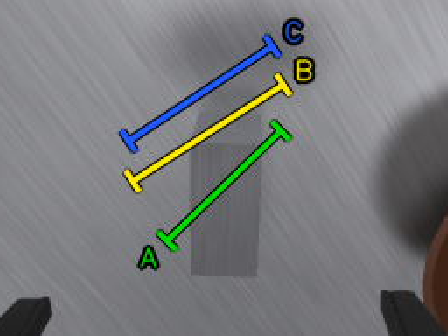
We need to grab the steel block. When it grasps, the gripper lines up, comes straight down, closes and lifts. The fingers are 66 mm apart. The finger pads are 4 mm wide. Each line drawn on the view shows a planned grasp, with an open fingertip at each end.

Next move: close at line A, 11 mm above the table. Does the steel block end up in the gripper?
Yes.
